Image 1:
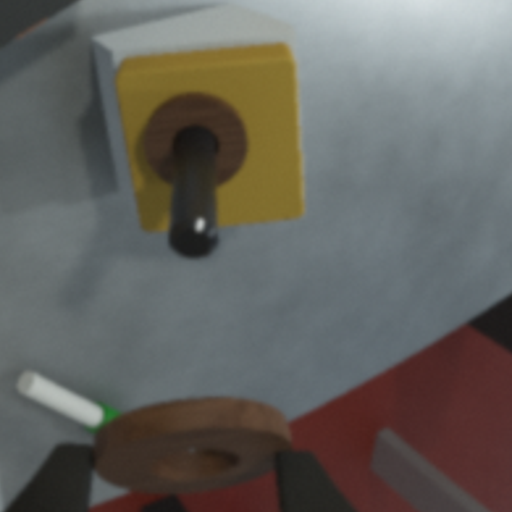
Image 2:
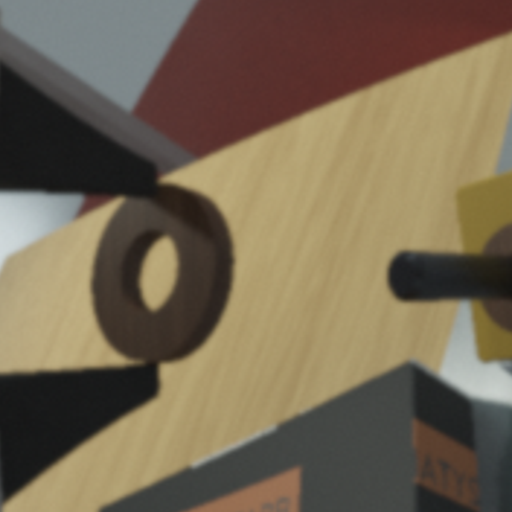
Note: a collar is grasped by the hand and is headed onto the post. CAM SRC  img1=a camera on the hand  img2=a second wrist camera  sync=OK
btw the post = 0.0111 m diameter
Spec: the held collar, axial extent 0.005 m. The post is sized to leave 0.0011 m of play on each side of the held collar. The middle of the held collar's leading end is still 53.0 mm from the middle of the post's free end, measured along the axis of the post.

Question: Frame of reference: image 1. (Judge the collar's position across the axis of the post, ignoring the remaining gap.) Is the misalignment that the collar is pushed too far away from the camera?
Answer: No
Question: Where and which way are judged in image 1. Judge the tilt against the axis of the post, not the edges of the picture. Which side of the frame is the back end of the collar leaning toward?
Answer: Right
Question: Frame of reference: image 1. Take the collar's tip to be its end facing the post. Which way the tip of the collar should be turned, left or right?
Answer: It should be turned to the right.
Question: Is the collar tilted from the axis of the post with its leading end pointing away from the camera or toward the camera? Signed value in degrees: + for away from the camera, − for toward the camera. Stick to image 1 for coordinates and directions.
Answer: -15
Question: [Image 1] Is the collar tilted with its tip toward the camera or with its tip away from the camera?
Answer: It's tilted 15° with its tip toward the camera.
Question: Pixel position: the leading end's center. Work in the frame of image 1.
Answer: (190, 436)
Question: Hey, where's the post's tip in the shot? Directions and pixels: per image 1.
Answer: (193, 243)
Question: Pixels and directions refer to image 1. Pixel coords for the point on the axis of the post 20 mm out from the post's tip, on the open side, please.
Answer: (191, 305)
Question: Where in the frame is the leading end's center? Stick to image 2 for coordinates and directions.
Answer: (168, 275)
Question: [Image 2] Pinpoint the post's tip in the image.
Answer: (400, 276)
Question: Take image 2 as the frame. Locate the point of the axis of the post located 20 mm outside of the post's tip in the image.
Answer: (328, 275)
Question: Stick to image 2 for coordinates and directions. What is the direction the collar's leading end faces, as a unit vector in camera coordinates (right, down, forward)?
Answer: [0.53, 0.10, 0.84]
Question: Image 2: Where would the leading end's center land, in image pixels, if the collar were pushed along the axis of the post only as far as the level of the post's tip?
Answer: (393, 276)
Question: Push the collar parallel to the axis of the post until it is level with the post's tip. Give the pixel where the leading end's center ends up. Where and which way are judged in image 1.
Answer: (193, 237)
